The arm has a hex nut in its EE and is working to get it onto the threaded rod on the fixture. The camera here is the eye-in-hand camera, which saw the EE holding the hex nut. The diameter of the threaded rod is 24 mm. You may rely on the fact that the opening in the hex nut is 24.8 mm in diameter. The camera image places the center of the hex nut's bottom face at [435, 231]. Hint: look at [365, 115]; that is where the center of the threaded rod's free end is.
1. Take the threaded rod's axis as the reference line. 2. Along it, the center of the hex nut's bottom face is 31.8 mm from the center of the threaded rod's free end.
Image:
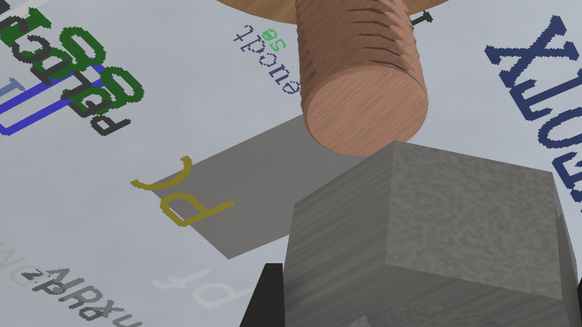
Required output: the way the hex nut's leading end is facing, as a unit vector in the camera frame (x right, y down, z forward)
[0.14, -0.73, 0.66]
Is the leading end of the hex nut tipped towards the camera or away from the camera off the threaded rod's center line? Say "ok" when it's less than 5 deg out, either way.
ok
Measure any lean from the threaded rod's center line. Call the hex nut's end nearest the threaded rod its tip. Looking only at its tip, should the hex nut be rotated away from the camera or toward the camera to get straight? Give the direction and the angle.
Away from the camera, 2°
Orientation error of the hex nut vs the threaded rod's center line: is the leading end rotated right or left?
right
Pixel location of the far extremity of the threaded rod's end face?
[373, 154]
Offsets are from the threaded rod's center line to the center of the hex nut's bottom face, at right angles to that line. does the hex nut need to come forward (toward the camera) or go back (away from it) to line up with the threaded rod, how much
back, 4 mm
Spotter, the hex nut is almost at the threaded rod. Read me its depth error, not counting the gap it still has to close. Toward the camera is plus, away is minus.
+4 mm
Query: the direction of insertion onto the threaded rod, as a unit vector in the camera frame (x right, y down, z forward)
[-0.03, -0.69, 0.72]
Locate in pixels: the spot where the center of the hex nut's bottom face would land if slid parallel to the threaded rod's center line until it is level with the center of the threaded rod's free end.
[408, 92]
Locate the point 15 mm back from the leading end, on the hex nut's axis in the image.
[432, 317]
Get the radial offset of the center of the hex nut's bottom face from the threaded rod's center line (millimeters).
9 mm
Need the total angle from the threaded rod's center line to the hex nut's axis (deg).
11 deg
